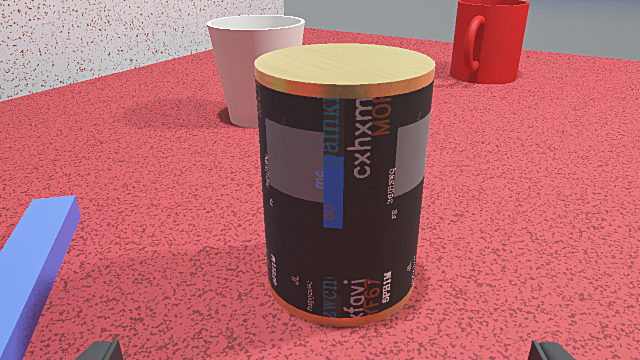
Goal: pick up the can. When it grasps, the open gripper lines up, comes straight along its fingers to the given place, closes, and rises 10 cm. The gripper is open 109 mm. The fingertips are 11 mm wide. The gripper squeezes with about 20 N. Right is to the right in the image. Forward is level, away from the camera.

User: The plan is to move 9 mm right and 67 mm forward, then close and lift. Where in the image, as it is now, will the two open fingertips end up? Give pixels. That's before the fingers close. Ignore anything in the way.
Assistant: [206, 224] and [485, 224]

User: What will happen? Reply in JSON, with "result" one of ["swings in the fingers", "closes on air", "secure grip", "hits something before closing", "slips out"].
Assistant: {"result": "closes on air"}

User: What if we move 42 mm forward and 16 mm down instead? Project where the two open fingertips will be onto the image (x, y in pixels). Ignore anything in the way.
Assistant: [173, 297] and [474, 297]

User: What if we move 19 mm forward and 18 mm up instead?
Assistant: [135, 259] and [514, 259]
